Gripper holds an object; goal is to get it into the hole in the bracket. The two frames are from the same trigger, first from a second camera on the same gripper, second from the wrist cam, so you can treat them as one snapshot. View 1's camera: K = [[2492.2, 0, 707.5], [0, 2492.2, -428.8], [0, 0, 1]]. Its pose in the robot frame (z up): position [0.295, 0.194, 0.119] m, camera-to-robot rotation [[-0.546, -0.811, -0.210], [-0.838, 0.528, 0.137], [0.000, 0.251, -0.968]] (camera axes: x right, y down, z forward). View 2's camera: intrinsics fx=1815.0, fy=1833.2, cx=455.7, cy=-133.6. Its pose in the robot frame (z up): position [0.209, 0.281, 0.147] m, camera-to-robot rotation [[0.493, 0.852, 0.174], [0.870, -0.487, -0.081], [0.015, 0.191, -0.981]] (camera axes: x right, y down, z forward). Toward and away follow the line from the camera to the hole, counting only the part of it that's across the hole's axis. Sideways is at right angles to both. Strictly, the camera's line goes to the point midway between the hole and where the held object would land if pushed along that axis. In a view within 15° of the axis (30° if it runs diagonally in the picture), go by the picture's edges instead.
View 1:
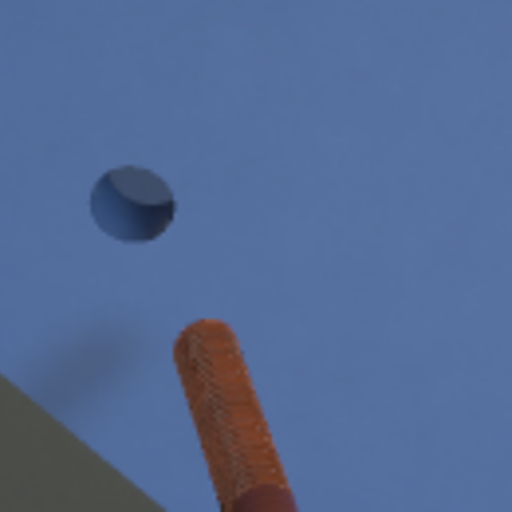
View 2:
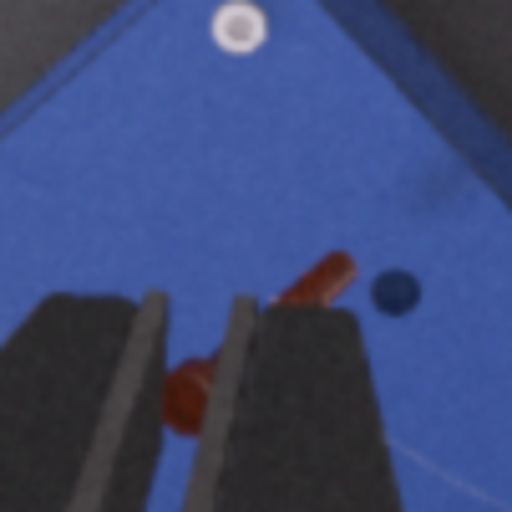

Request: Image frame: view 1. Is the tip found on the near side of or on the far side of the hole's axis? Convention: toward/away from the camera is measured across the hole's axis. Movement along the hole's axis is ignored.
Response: far side
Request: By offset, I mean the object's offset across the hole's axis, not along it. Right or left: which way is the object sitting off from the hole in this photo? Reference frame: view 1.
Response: right
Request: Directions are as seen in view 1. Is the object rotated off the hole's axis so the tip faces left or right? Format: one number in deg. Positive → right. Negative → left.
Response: -19.5
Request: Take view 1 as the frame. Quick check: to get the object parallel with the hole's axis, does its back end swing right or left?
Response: left
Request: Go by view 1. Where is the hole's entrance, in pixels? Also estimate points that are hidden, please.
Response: (132, 204)
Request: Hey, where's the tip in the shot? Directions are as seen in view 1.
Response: (204, 345)
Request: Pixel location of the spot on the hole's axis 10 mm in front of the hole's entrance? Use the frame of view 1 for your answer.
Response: (81, 318)
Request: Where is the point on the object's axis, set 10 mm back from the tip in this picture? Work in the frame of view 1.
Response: (246, 469)
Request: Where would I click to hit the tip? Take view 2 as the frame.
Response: (340, 268)
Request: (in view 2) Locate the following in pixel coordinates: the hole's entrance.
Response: (395, 292)
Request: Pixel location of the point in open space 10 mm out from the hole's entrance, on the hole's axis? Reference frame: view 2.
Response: (393, 349)
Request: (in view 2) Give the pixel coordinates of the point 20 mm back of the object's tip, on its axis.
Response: (219, 375)
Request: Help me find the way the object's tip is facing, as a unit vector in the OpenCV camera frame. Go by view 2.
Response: [0.34, -0.15, 0.93]
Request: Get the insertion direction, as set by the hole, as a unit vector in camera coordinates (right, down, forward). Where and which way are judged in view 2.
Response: [-0.02, -0.19, 0.98]
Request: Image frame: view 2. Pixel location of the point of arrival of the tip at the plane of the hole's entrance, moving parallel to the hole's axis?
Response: (344, 239)
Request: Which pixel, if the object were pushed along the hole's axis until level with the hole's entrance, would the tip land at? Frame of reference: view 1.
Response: (226, 283)
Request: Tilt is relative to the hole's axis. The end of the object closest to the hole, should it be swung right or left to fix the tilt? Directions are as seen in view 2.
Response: It should be swung left.
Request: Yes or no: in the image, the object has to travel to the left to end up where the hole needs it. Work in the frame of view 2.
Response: No
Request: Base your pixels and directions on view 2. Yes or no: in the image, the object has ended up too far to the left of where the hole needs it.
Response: Yes
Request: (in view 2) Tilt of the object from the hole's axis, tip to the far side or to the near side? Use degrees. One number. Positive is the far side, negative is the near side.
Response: 0.2
